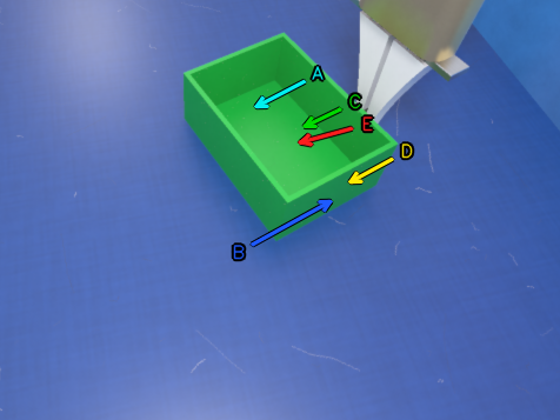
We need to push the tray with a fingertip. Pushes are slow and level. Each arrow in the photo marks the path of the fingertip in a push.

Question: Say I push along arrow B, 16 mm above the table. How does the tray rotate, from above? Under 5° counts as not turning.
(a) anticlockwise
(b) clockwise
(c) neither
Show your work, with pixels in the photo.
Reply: The push goes from (252, 244) to (330, 201).
In the photo, it goes mostly right.
The center of mass is at (279, 135). Projected to the push's height, it's at (278, 139).
The push's line passes below the center of mass.
Pushing right, below the center of mass, turns it counterclockwise.
Answer: a
